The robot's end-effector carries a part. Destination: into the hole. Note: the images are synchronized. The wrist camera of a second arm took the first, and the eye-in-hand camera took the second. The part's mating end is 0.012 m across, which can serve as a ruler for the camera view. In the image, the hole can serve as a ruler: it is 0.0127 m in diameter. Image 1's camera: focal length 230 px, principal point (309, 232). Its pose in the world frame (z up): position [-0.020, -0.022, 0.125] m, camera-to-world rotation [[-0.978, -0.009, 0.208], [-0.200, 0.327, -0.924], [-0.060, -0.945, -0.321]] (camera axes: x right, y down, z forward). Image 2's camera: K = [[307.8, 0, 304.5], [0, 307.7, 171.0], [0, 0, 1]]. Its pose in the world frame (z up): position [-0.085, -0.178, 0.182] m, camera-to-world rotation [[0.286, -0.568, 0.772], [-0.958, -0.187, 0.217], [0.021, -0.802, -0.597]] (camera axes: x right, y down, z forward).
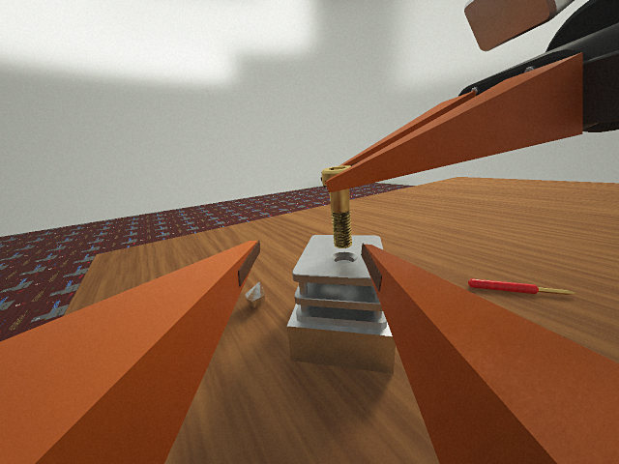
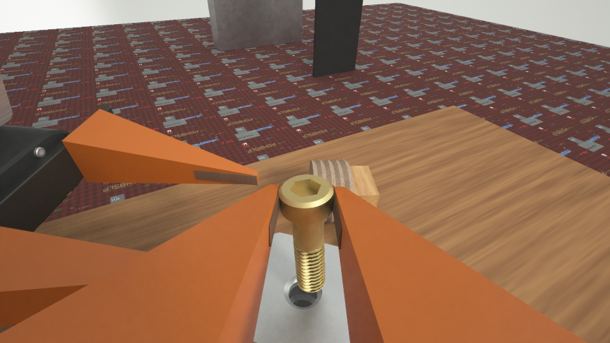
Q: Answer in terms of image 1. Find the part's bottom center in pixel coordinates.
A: (343, 244)

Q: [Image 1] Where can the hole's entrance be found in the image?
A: (344, 257)

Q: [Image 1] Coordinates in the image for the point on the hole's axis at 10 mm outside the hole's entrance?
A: (343, 242)

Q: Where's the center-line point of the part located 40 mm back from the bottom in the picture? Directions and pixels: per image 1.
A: (338, 183)

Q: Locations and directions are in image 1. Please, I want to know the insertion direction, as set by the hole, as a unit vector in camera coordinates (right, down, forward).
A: [0.06, 0.95, 0.32]

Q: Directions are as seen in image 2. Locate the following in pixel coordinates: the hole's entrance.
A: (303, 290)

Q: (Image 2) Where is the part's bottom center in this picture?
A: (311, 281)

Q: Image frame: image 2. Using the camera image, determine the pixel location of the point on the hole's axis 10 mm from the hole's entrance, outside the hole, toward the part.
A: (303, 277)

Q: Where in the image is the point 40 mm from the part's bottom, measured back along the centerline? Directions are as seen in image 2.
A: (306, 207)

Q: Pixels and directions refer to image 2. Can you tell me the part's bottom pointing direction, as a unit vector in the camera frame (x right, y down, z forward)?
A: [0.05, 0.84, 0.54]

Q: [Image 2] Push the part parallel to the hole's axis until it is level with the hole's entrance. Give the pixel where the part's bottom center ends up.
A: (310, 291)

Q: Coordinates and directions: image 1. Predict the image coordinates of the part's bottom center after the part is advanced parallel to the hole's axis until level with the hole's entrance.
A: (343, 255)

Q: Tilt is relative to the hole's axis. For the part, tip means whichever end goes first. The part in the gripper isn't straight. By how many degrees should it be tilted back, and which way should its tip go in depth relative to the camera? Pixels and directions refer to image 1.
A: 5°, tip toward the camera

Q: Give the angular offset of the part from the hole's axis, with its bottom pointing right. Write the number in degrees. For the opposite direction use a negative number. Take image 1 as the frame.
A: +3

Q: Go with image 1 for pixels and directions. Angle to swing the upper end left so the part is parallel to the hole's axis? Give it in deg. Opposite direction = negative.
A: -3

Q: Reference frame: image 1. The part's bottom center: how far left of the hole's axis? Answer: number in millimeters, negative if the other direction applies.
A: +0.6

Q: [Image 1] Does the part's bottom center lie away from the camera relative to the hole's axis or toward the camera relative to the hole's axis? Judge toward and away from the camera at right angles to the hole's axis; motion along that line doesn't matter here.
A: Away

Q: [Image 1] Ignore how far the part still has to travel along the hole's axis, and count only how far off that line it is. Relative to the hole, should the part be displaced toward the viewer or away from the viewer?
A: Toward the viewer

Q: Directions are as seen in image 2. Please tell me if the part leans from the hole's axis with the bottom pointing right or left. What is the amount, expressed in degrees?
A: Right, 4 degrees

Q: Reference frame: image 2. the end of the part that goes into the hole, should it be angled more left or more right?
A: left
